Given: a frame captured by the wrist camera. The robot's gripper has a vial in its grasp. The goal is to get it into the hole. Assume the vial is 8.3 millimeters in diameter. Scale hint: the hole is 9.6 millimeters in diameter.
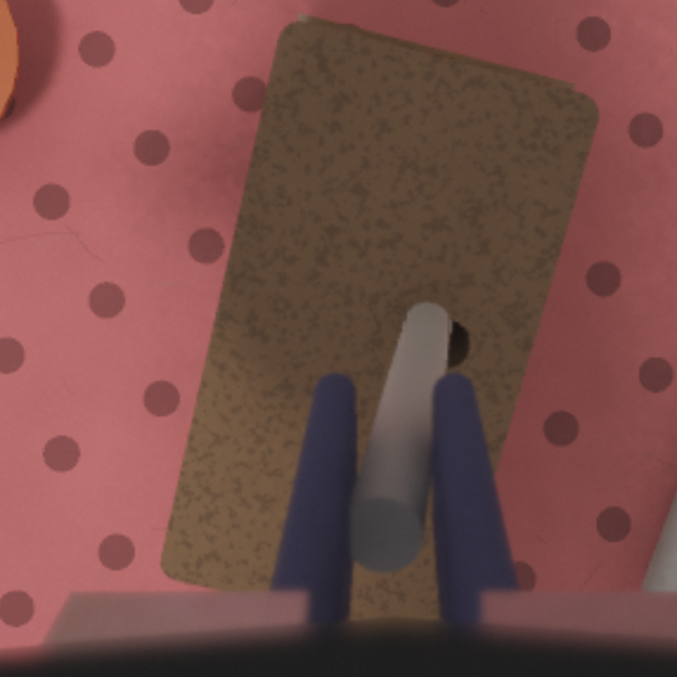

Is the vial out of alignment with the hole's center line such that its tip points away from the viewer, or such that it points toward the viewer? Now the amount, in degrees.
away, 1°
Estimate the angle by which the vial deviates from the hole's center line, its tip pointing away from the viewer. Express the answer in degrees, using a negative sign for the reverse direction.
+1
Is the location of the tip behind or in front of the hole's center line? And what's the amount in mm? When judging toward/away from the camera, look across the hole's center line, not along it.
in front, 5.2 mm
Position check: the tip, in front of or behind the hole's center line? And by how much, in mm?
in front, 5.2 mm
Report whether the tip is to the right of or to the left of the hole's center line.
left
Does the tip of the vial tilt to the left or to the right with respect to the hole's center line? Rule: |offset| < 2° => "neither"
right
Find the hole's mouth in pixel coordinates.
(444, 344)
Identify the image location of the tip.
(428, 323)
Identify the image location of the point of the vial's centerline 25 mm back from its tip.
(418, 368)
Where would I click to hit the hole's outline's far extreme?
(447, 369)
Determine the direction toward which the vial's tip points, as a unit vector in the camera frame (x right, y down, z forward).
[0.09, -0.18, 0.98]
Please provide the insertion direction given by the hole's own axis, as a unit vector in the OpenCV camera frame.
[0.00, -0.19, 0.98]
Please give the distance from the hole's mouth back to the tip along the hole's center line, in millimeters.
2.7 mm
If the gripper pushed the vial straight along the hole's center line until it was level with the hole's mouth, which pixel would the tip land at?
(427, 319)
